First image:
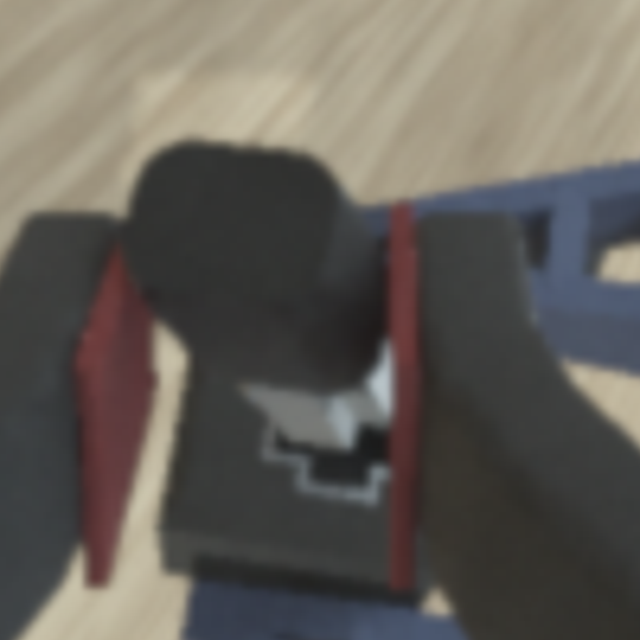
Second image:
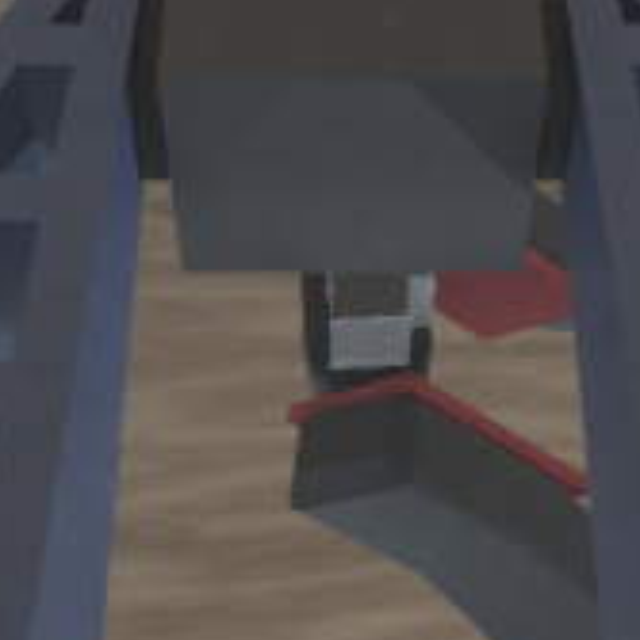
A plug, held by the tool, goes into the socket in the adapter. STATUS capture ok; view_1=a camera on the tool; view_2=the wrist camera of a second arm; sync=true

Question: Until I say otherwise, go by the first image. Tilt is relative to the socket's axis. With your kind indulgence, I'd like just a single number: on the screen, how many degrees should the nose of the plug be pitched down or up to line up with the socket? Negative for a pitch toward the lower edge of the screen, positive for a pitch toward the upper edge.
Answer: +1.9°
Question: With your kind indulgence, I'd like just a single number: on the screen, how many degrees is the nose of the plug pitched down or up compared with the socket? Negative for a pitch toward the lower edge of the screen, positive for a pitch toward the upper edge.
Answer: -1.9°
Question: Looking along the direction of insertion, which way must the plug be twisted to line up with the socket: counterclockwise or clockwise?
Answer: counterclockwise
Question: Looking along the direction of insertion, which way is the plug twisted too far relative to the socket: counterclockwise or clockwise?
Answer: clockwise
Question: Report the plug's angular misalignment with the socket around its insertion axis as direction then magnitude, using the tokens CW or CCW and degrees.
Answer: CW 3.4
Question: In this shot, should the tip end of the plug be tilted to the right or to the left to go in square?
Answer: It should be tilted to the left.
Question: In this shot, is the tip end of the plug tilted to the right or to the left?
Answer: It's tilted to the right.
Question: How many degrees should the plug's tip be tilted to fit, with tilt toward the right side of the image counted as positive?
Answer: -14.5°
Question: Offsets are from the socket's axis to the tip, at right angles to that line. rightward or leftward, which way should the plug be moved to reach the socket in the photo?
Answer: rightward
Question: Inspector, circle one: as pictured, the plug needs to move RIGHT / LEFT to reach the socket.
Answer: Right
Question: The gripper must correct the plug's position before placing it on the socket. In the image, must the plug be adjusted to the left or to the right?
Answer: To the right
